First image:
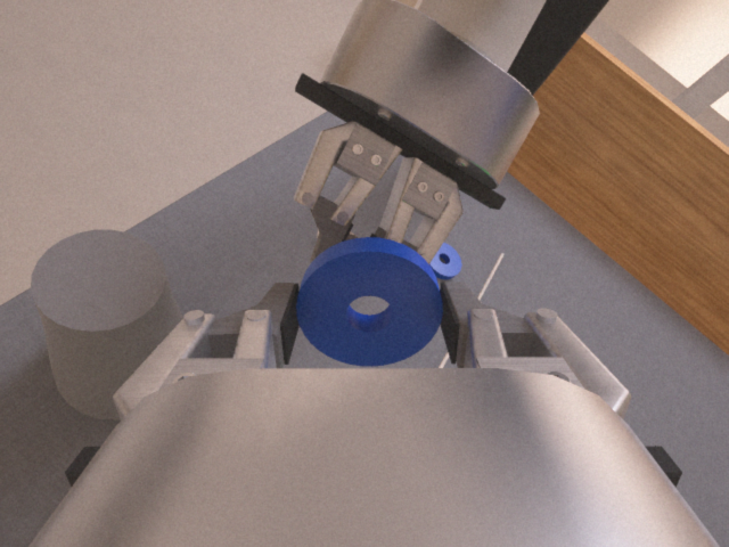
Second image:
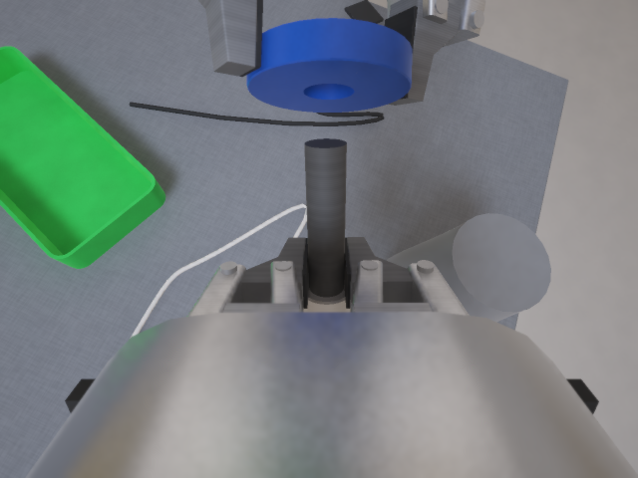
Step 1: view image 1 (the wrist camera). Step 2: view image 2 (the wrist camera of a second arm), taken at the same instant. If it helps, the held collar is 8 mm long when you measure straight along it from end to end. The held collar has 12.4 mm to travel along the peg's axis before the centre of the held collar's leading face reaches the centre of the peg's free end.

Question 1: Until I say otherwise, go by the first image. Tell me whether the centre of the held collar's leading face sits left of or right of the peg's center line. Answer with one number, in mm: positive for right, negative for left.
-2

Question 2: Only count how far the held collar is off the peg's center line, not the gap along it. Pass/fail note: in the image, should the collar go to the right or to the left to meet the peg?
To the right

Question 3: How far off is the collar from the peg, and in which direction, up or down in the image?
2 mm down

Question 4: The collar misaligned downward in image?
Yes

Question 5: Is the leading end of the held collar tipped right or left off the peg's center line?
Right

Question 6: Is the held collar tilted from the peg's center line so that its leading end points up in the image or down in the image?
Up

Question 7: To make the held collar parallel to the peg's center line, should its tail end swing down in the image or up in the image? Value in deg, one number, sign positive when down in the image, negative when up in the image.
-19
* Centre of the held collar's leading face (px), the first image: (369, 297)
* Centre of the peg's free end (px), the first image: (368, 279)
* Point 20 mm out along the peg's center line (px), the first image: (382, 297)
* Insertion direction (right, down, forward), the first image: [-0.20, -0.23, 0.95]
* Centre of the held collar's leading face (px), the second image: (328, 92)
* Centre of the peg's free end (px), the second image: (325, 143)
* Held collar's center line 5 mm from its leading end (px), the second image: (328, 72)
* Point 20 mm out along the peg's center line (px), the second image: (324, 60)
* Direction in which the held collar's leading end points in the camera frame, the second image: [0.00, 1.00, 0.08]
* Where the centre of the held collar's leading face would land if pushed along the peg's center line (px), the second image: (328, 140)
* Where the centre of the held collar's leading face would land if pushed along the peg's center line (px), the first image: (361, 286)
